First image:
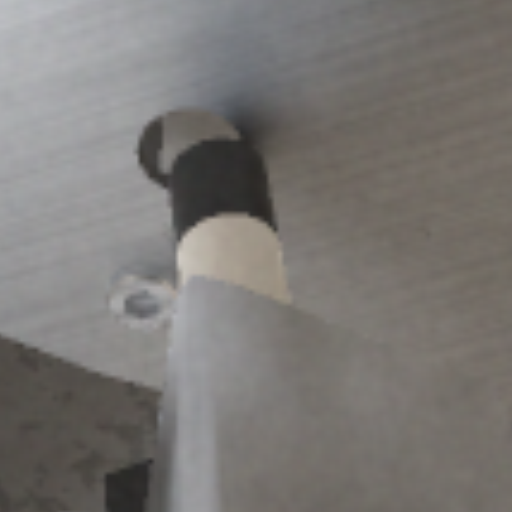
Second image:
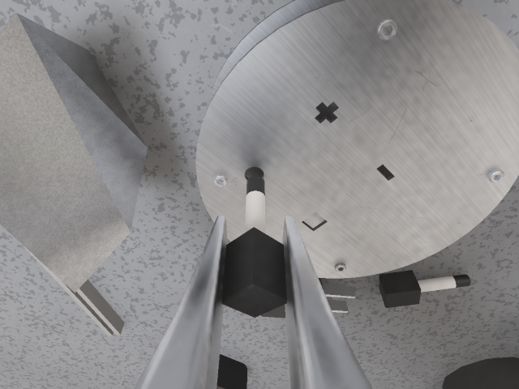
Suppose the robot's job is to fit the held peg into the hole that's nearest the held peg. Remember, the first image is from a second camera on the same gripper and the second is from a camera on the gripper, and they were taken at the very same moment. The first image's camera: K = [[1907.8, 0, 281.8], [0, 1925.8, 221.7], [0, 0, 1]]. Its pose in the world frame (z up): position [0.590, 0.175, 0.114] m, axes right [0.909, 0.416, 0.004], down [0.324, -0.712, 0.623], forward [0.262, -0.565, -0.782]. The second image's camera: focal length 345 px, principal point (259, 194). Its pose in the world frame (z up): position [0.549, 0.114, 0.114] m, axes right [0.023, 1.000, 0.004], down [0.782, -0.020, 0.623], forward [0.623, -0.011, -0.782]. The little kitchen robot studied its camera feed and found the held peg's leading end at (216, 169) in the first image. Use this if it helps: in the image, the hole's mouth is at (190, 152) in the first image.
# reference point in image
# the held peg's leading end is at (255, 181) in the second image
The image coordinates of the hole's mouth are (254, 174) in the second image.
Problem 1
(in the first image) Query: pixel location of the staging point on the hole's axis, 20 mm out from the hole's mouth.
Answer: (177, 384)

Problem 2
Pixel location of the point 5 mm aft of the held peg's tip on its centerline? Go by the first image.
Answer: (224, 226)

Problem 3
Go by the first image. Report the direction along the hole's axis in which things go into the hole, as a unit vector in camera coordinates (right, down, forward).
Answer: [0.00, -0.62, 0.78]

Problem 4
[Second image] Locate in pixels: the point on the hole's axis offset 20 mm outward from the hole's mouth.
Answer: (253, 216)

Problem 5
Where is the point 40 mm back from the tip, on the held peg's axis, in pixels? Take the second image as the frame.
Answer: (254, 294)

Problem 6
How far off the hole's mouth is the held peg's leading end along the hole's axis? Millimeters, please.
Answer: 1 mm

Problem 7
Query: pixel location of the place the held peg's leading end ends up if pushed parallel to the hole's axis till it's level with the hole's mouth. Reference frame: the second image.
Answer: (255, 178)

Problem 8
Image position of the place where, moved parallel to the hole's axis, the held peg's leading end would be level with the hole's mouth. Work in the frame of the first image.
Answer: (216, 154)

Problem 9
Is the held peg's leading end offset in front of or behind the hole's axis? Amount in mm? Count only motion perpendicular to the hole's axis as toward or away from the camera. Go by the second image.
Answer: behind, 1 mm

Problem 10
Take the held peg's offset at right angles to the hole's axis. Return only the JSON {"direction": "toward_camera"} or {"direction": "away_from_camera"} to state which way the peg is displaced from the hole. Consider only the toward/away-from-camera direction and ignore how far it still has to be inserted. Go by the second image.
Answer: {"direction": "away_from_camera"}

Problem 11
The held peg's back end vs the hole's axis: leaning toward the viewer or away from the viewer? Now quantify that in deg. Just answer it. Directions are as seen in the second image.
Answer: away, 8°

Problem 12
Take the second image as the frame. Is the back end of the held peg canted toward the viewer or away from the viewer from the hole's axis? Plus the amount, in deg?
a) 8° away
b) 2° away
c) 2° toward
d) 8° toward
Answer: a

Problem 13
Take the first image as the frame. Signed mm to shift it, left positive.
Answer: 2 mm

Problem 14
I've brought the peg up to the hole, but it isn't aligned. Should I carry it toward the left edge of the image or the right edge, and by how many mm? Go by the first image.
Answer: The left edge, 2 mm
